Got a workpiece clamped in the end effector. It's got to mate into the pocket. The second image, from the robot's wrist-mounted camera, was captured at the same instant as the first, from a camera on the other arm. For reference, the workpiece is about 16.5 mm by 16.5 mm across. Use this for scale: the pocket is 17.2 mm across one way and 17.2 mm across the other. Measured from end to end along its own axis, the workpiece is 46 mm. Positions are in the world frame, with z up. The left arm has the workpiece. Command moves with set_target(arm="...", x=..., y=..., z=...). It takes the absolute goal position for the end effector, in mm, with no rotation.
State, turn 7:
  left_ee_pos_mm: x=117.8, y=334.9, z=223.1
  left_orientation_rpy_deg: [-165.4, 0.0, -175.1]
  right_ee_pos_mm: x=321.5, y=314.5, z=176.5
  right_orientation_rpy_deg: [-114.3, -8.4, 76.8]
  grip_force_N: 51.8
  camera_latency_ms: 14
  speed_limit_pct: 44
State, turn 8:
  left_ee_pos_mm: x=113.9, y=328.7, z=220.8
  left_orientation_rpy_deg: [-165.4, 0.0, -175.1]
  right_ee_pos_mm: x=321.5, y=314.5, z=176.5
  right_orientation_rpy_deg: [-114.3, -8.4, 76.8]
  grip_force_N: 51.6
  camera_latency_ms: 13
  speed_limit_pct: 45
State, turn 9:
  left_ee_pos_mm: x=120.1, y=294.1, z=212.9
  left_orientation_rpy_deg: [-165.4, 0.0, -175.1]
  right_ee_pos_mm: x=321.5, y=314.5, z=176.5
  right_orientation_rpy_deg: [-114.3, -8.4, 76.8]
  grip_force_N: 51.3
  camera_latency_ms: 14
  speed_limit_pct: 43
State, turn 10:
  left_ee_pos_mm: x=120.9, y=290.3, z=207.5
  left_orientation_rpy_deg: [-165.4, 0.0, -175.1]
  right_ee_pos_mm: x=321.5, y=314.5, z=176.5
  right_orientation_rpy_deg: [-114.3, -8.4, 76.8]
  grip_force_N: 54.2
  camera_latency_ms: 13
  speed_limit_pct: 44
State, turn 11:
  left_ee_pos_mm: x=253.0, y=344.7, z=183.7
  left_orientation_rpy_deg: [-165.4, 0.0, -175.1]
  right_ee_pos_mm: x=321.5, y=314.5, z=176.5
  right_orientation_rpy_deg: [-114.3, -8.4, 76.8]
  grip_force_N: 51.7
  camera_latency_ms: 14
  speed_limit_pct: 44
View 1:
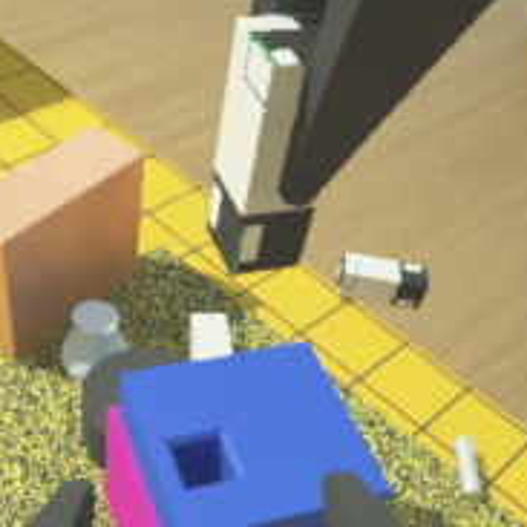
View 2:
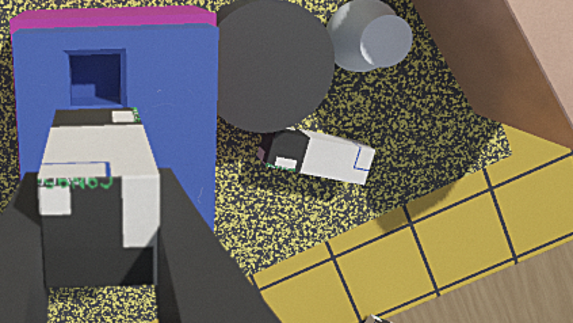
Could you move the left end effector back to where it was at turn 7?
set_target(arm="left", x=117.8, y=334.9, z=223.1)

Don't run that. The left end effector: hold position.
set_target(arm="left", x=253.0, y=344.7, z=183.7)
